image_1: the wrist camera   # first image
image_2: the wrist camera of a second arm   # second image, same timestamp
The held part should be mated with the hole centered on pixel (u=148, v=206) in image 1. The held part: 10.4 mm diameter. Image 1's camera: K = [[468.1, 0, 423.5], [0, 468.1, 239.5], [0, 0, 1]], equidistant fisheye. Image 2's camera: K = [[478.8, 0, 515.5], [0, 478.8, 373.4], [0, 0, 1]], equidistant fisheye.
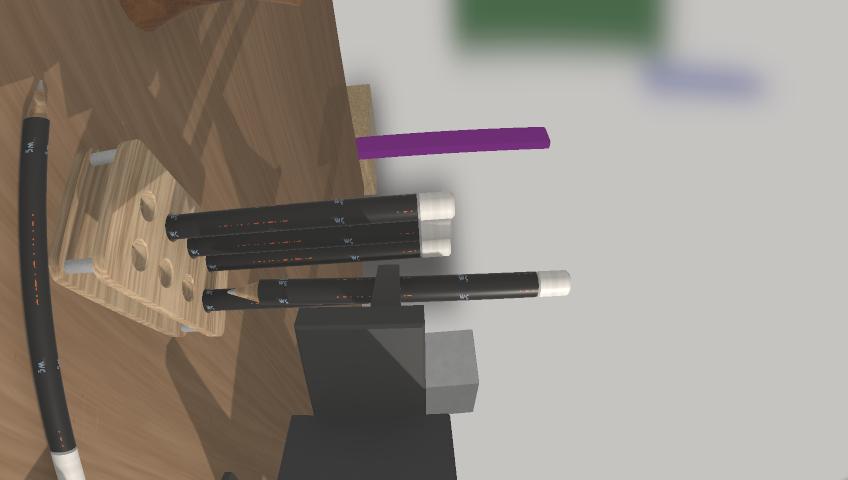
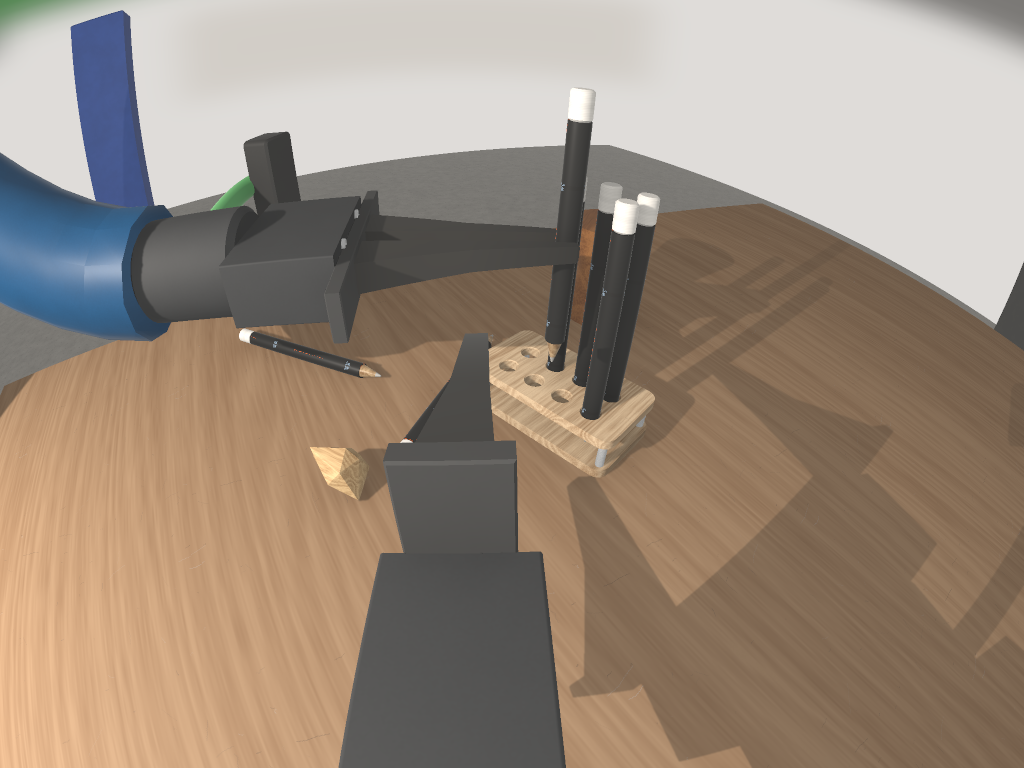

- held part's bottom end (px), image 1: [228, 292]
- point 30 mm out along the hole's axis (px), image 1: [215, 198]
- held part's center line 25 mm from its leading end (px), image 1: [284, 291]
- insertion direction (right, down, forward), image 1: [-1.00, 0.07, -0.01]
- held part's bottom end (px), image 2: [551, 361]
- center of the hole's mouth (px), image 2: [530, 352]
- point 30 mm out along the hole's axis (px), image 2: [533, 311]
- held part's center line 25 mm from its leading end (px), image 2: [556, 322]
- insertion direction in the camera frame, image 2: [-0.05, 0.80, 0.60]
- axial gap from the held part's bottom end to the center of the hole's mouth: 23.0 mm
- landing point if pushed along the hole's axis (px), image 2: [547, 394]
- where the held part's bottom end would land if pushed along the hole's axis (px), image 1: [180, 294]
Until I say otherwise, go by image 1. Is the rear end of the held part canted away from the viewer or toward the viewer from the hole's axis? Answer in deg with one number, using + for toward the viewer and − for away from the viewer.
-1.0
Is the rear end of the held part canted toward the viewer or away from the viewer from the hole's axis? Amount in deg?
1.0 deg away
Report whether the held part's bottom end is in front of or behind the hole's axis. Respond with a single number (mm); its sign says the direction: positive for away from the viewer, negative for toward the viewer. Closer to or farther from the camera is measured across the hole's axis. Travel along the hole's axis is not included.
21.3
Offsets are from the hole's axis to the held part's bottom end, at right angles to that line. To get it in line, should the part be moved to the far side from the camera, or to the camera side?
To the camera side, 21.3 mm.
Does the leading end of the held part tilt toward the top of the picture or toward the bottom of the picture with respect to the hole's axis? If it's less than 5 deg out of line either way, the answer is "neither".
neither
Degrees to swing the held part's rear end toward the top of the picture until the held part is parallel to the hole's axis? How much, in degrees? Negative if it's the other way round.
2.4
